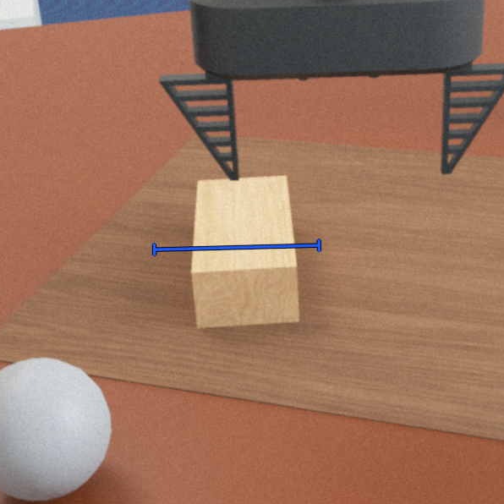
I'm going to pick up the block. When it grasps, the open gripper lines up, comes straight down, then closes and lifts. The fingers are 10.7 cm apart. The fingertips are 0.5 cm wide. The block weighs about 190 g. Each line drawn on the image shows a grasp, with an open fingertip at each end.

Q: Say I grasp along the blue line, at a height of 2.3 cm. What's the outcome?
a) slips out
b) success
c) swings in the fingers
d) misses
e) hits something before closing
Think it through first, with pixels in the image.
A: Open fingertips: (154, 249) and (319, 245)
Way in: clear.
The fingers overlap it by 1.6 cm from their tips.
Width at the pads: 6.2 cm
Once gripped, the pads press on it head-on.
Weight: about 190 g
Center of mass: (245, 246), 0.9 cm horizontally from the middle of where it's gripped
The pads can hold that.
Answer: b
